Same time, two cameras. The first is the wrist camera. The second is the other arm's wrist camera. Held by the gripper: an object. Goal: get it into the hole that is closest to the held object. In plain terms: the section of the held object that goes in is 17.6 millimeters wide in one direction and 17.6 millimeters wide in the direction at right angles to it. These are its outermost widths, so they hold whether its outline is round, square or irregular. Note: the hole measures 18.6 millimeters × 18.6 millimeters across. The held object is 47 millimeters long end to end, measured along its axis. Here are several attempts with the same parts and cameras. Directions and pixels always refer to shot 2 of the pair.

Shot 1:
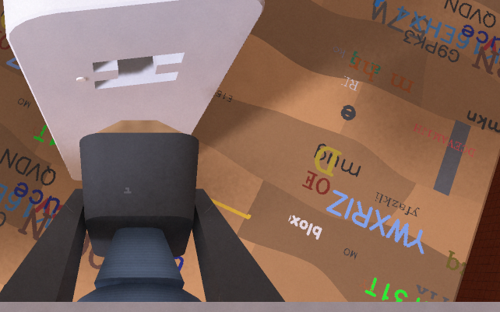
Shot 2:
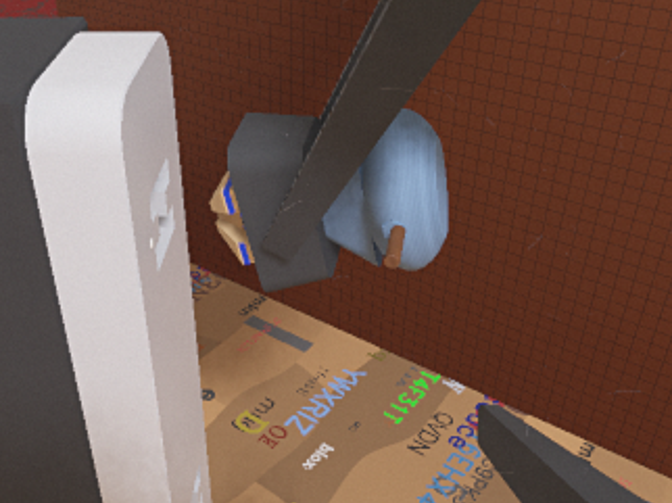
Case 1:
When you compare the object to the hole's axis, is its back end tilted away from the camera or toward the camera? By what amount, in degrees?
toward, 13°
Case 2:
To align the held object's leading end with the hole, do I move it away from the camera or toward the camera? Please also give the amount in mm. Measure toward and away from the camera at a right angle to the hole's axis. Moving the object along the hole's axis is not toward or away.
away, 3 mm
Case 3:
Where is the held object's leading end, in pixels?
(218, 207)
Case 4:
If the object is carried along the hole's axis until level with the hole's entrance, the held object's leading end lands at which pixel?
(160, 206)
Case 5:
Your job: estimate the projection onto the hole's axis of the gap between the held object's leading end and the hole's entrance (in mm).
13 mm

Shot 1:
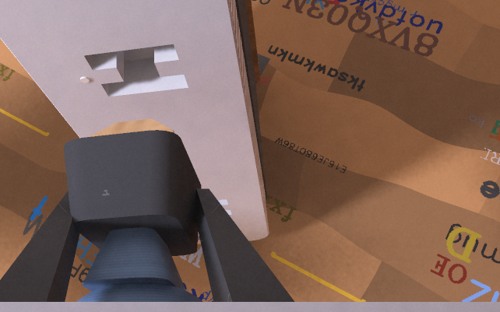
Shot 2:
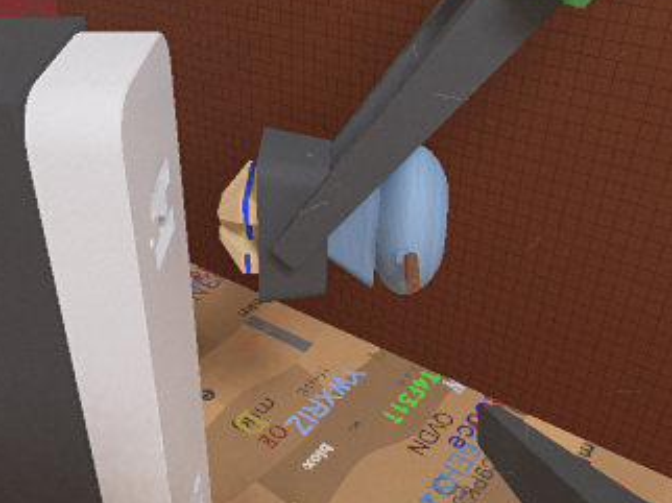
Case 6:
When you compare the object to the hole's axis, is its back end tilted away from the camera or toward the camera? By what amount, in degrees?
away, 1°
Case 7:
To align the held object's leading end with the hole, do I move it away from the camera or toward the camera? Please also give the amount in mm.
0 mm
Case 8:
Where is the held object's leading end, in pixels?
(221, 215)
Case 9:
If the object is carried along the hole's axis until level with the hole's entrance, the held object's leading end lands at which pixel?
(162, 214)
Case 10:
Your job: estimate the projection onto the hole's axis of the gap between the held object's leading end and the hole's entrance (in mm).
13 mm

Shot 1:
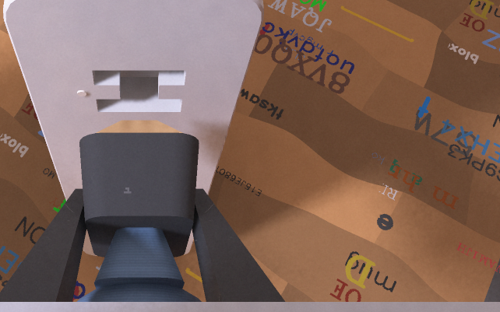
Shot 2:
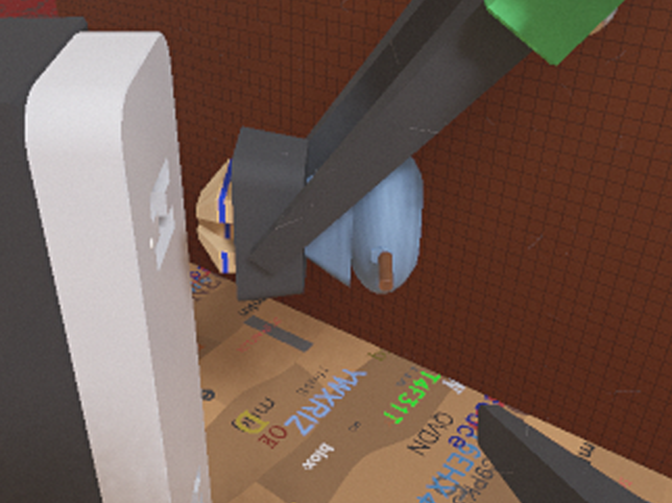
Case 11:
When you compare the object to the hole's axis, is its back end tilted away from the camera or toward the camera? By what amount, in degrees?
0°
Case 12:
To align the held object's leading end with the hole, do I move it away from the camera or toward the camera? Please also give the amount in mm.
0 mm
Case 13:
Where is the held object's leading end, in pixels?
(199, 214)
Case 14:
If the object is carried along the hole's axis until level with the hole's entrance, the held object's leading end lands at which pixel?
(162, 213)
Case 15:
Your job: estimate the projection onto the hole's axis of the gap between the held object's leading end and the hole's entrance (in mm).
8 mm
